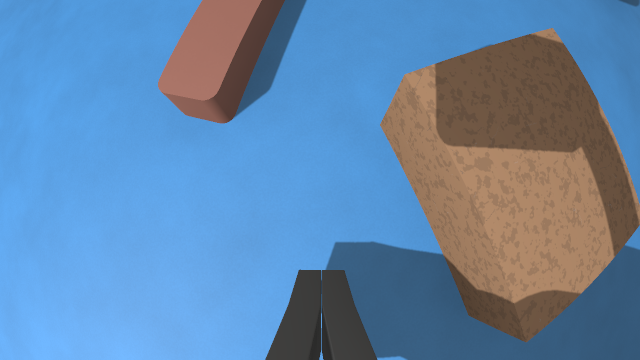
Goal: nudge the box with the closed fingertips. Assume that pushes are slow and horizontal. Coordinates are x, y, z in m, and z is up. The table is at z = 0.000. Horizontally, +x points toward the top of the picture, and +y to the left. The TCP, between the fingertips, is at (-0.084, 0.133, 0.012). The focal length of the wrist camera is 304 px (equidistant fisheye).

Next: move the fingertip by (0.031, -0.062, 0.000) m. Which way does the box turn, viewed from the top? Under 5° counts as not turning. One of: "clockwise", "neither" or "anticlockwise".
neither
